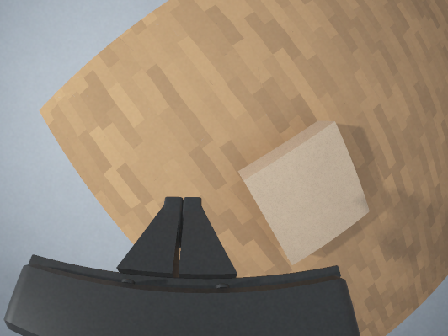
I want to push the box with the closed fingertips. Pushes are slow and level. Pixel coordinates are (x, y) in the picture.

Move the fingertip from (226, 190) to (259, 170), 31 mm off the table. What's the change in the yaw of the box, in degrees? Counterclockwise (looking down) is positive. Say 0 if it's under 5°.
-14
